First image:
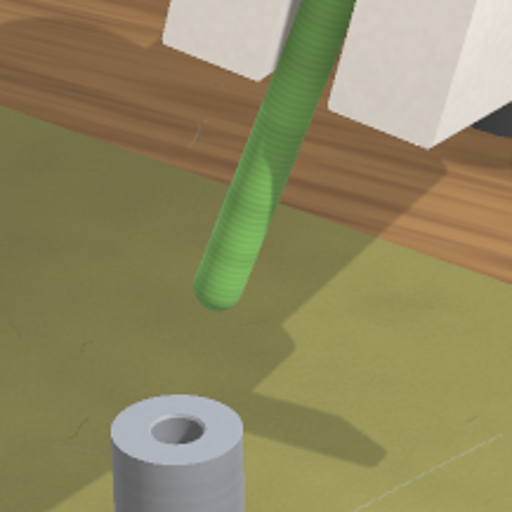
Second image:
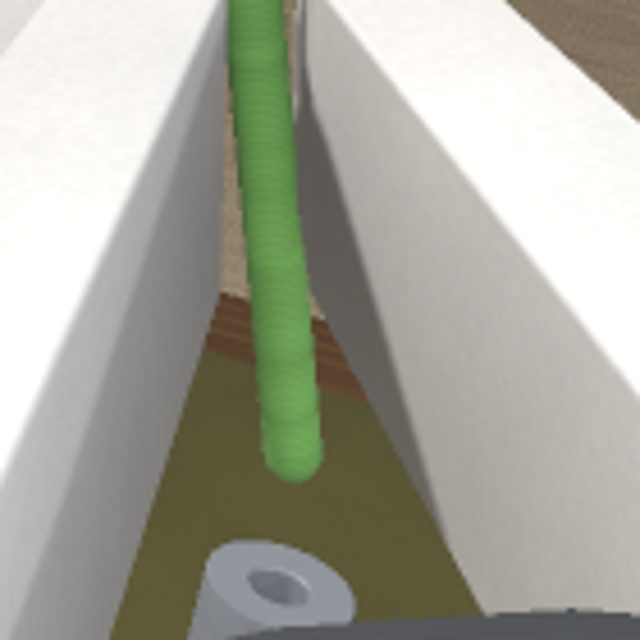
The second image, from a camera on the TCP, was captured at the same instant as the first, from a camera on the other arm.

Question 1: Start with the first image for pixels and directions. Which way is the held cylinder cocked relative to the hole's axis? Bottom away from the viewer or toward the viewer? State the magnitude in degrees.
2 deg away

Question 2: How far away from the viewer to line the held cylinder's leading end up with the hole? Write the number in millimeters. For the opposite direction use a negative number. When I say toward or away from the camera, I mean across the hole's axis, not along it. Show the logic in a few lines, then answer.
The first image: bottom at (210, 306), hole at (176, 428)
The second image: bottom at (295, 476), hole at (280, 585)
Let g be the gap along the axis, d the offset away from the first image's camera, and s the offset to the right in the first image
s ≈ 3.1 mm
In the first image it looks 10.6 mm out along the axis: 0.85 g + 0.53 d - 0.01 s = 10.6
In the second image it looks 7.7 mm out along the axis: 0.86 g - 0.39 d - 0.32 s = 7.7
Solving: g = 11.1 mm, d = 2.2 mm
So: -2.2

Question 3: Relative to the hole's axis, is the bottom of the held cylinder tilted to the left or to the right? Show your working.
Bottom at (210, 306)
20 mm back along its center line: (287, 109)
If it were straight, that would be at (206, 94)
The difference has a component of 80.3 px to the right
At about 12.12 px/mm, that's 80.3 / 12.12 = 6.6 mm
Its top leans asin(6.6 / 20) = 19° that way, so its bottom points to the left
So: Left
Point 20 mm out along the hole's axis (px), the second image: (341, 351)
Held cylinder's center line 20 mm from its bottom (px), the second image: (274, 242)
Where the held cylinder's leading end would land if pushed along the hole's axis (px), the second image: (261, 607)
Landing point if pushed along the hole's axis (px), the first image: (211, 414)

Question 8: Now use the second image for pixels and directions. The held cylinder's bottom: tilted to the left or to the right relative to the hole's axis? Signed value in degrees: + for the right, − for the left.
+16

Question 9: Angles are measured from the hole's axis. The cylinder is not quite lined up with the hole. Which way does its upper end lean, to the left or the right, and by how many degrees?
To the left, 16°
